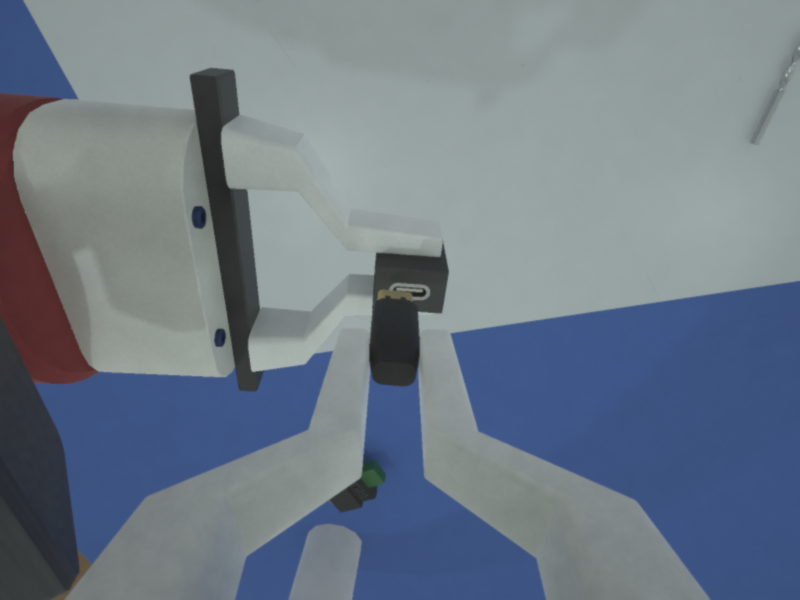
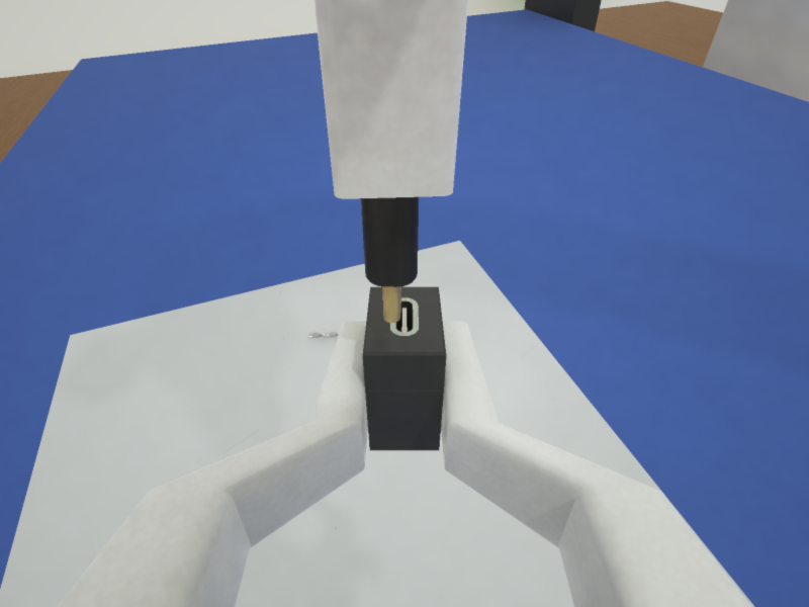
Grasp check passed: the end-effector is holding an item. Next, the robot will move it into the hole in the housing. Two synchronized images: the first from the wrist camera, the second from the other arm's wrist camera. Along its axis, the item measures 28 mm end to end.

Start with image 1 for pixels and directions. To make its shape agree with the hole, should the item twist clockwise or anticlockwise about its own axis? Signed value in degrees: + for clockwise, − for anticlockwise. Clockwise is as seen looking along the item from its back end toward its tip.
-2
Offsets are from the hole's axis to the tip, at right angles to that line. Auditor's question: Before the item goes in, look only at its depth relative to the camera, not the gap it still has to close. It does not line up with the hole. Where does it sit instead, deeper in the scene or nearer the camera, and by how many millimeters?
Nearer the camera, 2.2 mm
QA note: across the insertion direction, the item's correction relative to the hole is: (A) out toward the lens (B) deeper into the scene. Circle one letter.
B
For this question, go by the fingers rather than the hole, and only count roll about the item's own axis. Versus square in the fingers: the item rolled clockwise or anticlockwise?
Clockwise
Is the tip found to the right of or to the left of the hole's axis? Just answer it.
Left
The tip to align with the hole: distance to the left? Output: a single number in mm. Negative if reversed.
-3.6
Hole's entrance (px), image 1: [409, 291]
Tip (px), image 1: [395, 294]
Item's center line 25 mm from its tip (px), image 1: [394, 363]
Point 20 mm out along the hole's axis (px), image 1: [411, 340]
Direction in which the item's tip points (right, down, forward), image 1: [0.00, -0.55, 0.84]
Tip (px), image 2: [392, 307]
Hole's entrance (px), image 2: [404, 316]
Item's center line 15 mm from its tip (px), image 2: [391, 217]
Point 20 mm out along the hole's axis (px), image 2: [404, 203]
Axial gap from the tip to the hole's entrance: 4.7 mm
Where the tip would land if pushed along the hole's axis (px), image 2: [393, 330]
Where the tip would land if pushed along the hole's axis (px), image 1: [395, 284]
